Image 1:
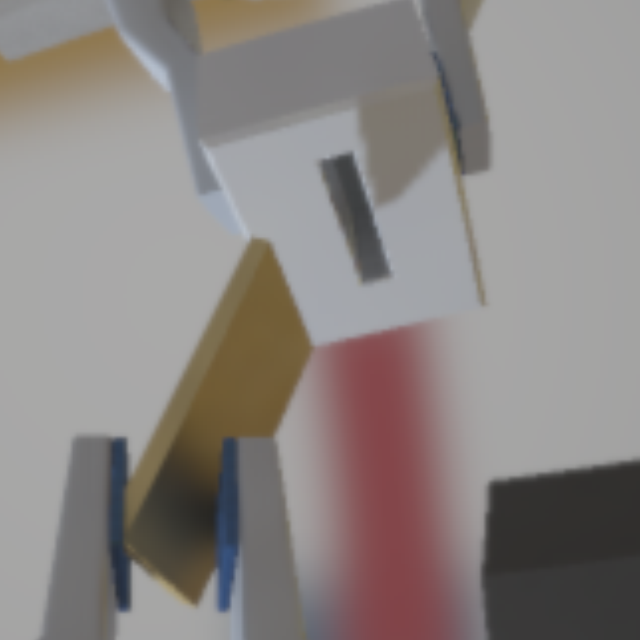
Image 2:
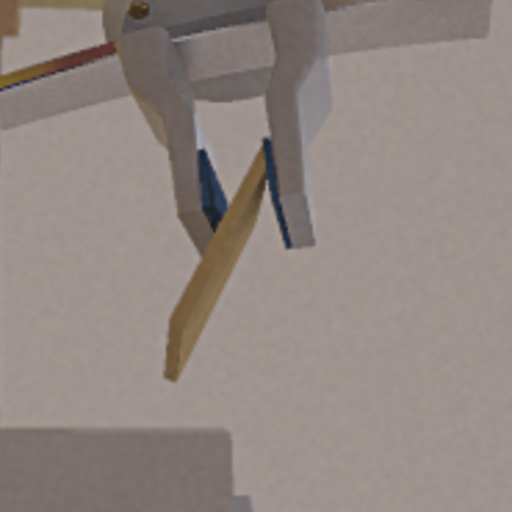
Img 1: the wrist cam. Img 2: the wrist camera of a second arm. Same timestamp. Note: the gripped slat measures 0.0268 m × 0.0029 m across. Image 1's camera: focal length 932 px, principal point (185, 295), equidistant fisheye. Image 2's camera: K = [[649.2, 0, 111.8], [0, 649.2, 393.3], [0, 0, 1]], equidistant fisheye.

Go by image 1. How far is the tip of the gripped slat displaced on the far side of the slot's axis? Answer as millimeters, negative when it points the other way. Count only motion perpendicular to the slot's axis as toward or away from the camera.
-5.2

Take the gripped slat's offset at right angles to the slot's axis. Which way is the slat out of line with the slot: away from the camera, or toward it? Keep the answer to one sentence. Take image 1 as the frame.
It is out of line toward the camera.
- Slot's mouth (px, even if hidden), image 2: (110, 455)
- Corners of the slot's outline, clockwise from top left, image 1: (319, 162), (353, 153), (392, 276), (362, 284)

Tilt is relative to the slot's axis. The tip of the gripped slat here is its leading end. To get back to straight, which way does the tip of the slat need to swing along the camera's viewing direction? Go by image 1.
Away from the camera

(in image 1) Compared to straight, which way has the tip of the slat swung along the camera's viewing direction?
Toward the camera
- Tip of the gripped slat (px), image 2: (172, 355)
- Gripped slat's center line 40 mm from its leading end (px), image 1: (166, 549)
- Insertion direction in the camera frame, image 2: [0.00, 0.96, -0.28]
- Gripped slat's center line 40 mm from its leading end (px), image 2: (253, 198)
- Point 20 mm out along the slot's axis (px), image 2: (110, 353)

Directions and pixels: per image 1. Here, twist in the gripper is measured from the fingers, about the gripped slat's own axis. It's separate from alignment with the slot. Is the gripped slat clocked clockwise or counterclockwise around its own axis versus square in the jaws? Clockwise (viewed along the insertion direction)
Counterclockwise
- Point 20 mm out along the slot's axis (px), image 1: (375, 322)
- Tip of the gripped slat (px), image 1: (285, 295)

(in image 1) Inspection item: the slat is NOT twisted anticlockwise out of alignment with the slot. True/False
True
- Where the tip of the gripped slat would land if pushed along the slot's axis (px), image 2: (175, 447)
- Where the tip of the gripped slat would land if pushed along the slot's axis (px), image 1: (277, 210)
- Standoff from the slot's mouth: 17.1 mm
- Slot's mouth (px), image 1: (358, 223)

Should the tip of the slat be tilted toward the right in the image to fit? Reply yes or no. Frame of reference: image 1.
no

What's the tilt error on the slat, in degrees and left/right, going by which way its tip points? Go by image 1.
27° right

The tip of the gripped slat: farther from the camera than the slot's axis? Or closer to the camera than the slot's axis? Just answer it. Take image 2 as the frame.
Closer

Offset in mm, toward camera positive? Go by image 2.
6.6 mm
